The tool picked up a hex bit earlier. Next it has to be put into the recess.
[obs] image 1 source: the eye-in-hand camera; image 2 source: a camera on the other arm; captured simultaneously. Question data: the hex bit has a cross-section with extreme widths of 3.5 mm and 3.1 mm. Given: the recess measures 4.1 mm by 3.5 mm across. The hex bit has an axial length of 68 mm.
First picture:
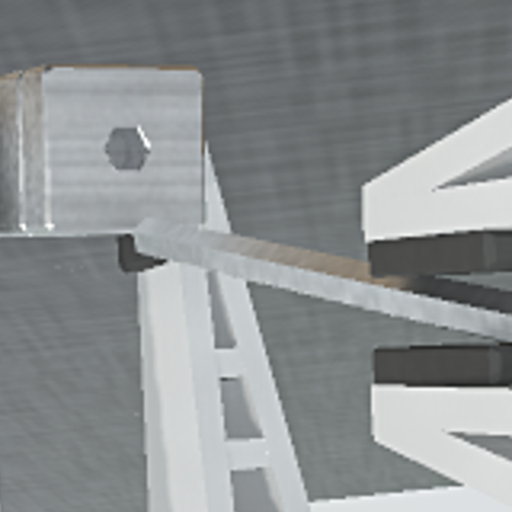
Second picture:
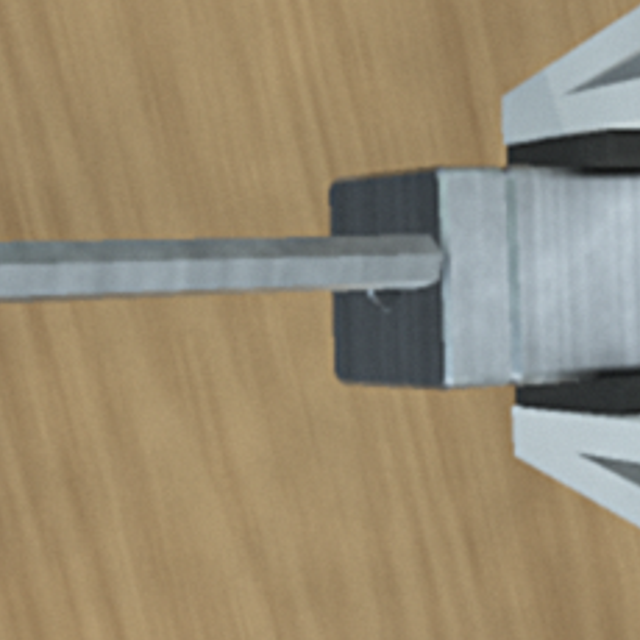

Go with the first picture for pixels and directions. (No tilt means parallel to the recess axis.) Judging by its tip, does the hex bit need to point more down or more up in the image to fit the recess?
down
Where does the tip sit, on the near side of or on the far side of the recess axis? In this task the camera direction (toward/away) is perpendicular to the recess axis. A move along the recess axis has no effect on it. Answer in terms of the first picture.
Far side
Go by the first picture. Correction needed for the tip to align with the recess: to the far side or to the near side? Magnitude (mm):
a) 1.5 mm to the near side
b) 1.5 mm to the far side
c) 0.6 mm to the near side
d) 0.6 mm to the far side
c
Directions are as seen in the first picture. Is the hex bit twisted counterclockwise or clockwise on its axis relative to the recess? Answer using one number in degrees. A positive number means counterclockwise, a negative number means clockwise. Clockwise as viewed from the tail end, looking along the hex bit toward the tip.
-17
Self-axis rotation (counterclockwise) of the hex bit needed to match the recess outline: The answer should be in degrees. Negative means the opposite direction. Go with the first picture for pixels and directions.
17
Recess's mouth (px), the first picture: (127, 148)
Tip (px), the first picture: (149, 236)
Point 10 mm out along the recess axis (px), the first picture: (177, 142)
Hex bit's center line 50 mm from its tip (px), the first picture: (473, 309)
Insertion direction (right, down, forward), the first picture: [-0.45, 0.01, 0.89]
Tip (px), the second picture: (427, 261)
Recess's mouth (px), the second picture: (384, 279)
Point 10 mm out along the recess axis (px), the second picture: (259, 283)
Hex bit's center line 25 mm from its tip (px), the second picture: (97, 270)
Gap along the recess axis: 1.7 mm
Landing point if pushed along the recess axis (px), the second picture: (448, 260)
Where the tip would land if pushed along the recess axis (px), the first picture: (141, 237)
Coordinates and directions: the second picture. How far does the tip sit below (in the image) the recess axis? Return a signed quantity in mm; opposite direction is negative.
-1.2
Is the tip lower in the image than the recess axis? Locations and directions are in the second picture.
No
